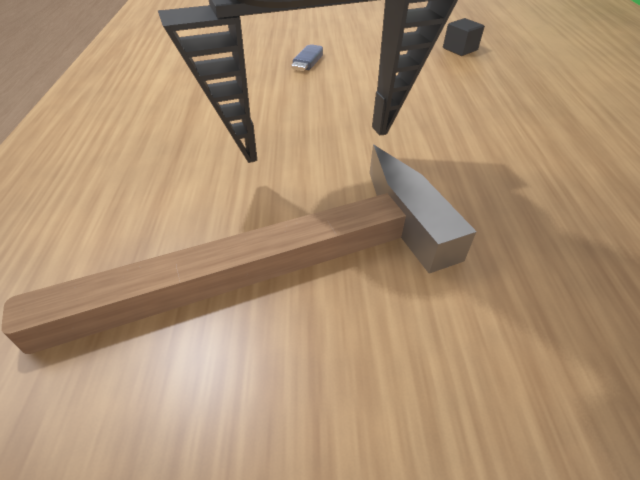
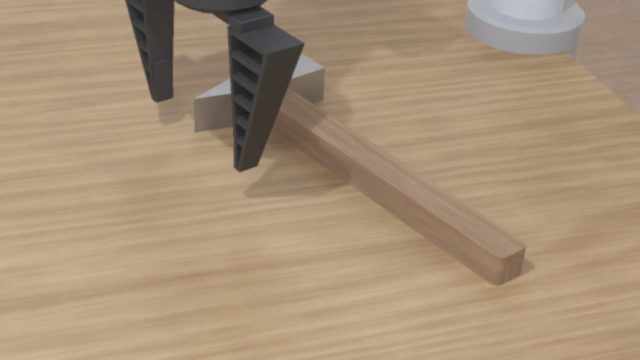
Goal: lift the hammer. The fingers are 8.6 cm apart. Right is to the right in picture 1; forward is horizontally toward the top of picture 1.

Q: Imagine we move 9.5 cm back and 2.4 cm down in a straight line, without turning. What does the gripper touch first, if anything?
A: The hammer
